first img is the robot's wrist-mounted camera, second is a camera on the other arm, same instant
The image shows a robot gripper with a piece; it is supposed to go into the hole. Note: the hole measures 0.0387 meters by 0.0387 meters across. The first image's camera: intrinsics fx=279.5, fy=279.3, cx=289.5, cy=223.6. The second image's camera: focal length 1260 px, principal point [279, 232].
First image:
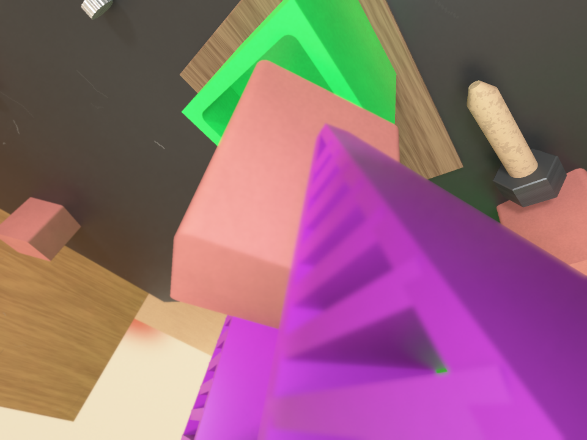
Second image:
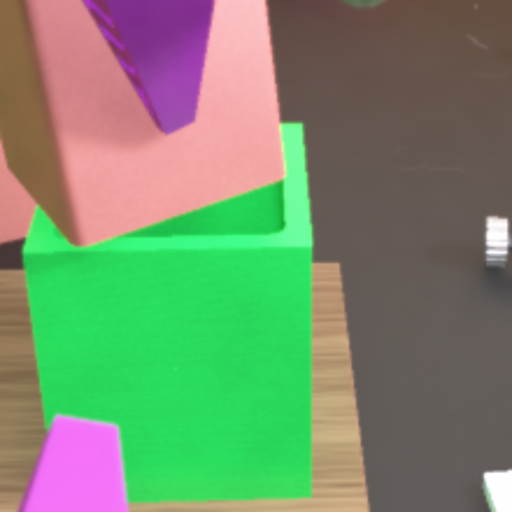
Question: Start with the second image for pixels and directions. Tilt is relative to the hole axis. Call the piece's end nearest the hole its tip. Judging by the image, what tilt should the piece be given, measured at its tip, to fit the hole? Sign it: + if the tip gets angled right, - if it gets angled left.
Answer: -5.5°

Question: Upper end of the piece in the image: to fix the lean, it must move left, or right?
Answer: right

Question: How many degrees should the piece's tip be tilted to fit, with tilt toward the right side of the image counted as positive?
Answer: -5.5°

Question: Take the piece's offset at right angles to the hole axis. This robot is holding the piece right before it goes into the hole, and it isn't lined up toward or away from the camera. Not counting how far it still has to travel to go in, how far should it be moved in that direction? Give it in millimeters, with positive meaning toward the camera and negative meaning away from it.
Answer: -4 mm

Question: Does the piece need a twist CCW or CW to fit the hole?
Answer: It needs a 26.5° twist CW.

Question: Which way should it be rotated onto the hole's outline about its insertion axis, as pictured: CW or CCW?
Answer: CW

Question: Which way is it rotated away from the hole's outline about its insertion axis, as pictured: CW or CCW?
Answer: CCW

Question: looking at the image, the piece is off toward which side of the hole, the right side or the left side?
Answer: the left side
